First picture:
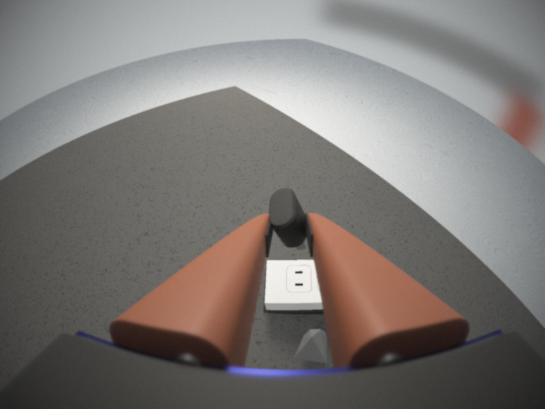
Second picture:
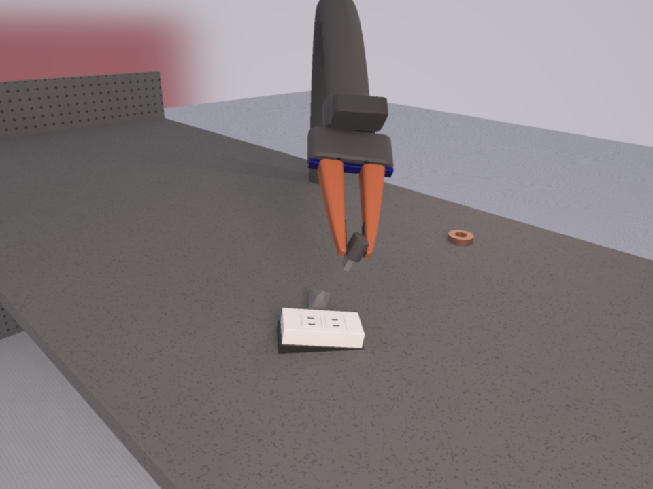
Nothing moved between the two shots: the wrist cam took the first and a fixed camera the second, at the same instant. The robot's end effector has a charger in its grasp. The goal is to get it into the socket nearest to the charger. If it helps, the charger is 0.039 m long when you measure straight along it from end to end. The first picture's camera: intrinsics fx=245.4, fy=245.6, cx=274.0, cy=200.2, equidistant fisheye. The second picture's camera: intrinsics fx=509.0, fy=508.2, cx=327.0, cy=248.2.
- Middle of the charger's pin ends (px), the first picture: (301, 241)
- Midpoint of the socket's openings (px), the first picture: (299, 278)
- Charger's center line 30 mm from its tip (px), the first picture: (286, 215)
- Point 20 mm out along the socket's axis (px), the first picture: (299, 268)
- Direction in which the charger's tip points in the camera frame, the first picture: [0.38, 0.64, 0.67]
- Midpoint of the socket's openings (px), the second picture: (335, 322)
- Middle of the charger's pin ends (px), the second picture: (344, 267)
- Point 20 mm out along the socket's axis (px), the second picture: (338, 307)
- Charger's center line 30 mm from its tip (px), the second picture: (357, 245)
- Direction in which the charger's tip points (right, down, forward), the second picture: [-0.46, 0.83, 0.31]
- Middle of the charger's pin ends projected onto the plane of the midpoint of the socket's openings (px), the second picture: (335, 320)
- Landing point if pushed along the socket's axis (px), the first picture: (298, 283)
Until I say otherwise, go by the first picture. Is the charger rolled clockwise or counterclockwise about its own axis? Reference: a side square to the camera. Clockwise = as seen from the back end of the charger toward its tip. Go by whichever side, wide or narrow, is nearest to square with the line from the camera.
Clockwise
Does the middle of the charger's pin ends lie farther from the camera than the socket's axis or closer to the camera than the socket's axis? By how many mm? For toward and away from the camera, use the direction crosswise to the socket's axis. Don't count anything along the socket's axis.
Closer, 5.0 mm
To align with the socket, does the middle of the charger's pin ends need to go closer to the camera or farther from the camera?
Farther
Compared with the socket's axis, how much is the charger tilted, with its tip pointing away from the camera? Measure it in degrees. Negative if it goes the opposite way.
3.2
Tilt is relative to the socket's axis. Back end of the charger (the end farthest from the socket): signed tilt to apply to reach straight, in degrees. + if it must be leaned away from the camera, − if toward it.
3.2°
